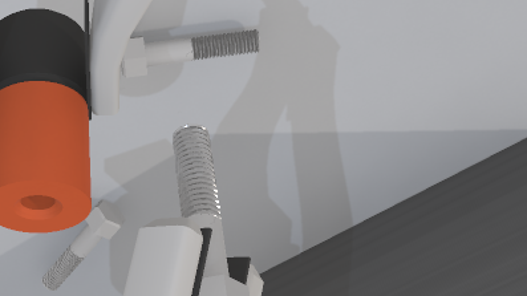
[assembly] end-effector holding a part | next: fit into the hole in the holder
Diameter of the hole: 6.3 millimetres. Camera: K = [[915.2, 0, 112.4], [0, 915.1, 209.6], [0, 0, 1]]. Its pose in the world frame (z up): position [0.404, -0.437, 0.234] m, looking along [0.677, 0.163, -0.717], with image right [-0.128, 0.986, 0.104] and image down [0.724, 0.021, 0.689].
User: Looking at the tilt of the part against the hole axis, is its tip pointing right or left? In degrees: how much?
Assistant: 0.8° left
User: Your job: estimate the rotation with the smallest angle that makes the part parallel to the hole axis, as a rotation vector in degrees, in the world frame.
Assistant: [0, 5, 0]
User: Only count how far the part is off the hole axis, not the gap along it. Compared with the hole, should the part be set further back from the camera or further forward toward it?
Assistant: Further back
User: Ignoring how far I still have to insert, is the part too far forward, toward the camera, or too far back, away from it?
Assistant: It's too far forward.
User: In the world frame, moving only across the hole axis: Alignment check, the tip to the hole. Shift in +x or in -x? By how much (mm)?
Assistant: 24.7 mm +x
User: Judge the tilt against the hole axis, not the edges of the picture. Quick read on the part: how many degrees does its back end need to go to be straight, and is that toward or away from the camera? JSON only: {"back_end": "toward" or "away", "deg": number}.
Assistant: {"back_end": "away", "deg": 4.7}
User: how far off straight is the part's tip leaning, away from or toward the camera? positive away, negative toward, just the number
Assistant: +4.7°
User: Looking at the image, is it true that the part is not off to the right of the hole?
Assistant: No
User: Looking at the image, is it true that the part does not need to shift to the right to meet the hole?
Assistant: Yes
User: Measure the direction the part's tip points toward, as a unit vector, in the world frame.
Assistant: [-0.21, 0.02, -0.98]
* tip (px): (190, 134)
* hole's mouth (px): (37, 207)
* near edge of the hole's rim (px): (36, 199)
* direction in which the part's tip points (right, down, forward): [-0.05, -0.83, 0.56]
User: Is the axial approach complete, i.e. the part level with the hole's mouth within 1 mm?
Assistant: yes
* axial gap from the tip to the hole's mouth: 0.3 mm
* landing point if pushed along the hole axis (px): (190, 133)
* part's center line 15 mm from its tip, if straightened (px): (198, 217)
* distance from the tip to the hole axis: 34.2 mm
